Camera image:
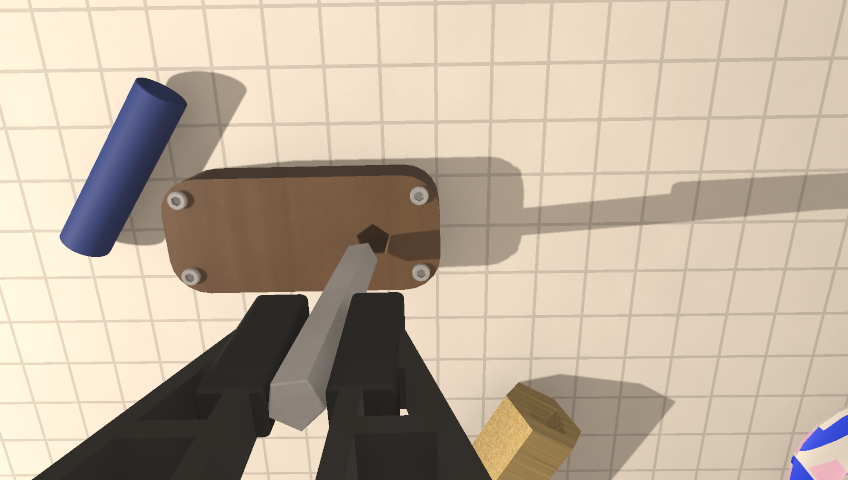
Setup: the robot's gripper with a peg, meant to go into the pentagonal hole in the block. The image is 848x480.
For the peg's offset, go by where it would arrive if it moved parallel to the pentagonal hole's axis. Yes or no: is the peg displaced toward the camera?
No

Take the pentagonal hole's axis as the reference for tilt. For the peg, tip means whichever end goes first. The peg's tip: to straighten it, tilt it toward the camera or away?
Toward, by 2.4°.

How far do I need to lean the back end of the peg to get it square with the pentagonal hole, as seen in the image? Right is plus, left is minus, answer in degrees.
1.7°

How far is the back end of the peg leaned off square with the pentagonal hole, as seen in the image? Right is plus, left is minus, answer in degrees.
-1.7°

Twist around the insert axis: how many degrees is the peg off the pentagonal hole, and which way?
28.0°, clockwise

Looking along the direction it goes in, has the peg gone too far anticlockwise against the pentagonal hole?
No

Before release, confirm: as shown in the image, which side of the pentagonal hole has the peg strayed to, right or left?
Left

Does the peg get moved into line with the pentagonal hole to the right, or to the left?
right

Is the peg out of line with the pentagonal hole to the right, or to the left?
left
